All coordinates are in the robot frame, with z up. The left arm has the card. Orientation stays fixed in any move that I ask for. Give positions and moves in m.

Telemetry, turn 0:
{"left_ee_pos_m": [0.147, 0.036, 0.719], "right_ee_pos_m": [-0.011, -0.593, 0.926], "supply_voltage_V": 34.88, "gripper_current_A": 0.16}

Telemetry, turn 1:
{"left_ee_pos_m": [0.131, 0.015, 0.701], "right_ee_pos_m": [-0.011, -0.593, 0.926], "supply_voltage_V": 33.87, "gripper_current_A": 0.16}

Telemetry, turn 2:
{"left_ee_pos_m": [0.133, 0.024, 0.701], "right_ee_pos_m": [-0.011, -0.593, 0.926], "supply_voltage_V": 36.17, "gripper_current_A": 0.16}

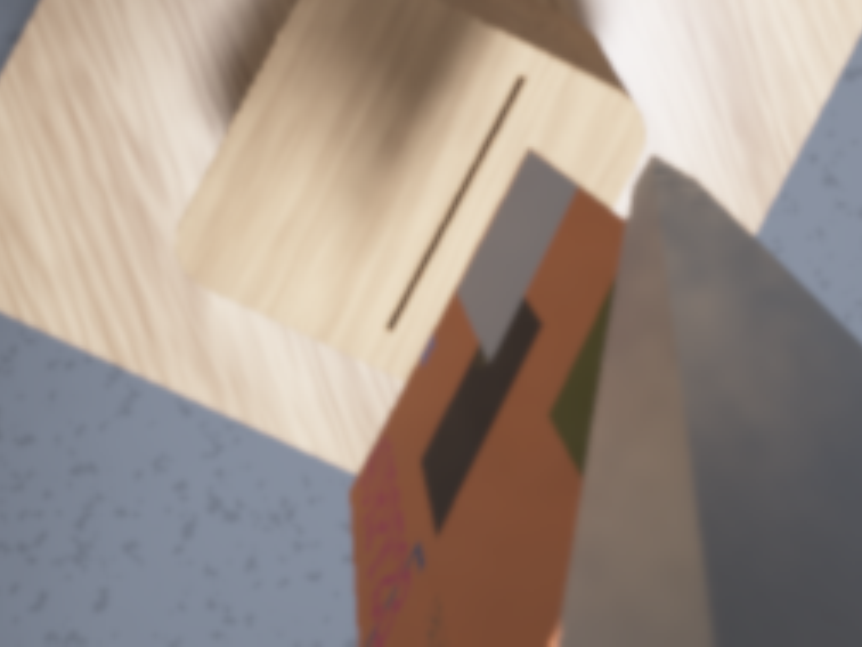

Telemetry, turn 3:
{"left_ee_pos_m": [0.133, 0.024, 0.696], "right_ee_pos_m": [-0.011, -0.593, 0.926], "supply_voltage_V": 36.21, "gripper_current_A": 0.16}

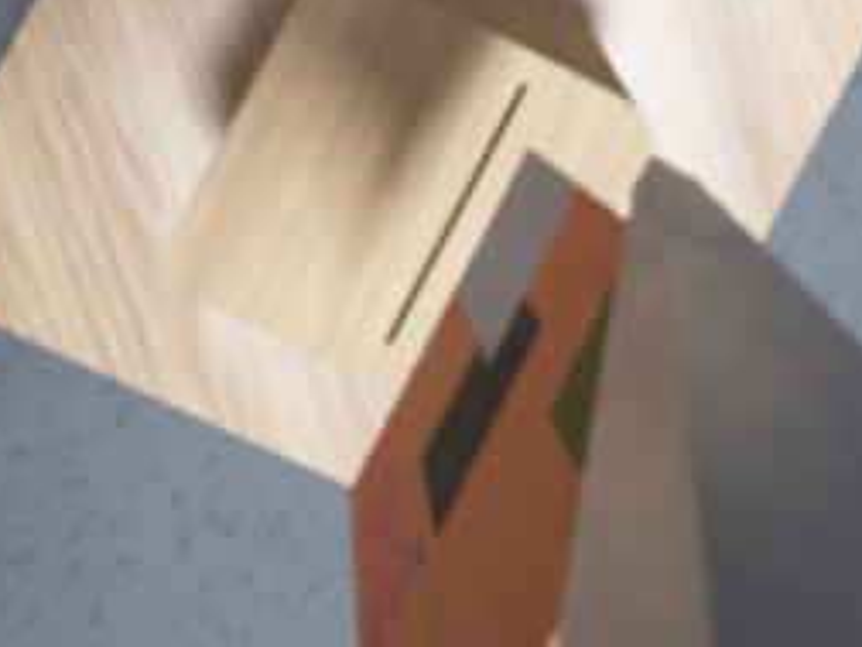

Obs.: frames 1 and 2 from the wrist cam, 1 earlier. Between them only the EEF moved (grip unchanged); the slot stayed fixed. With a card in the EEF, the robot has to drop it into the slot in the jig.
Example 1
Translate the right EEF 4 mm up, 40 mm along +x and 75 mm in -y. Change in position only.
[0.040, -0.075, 0.004]
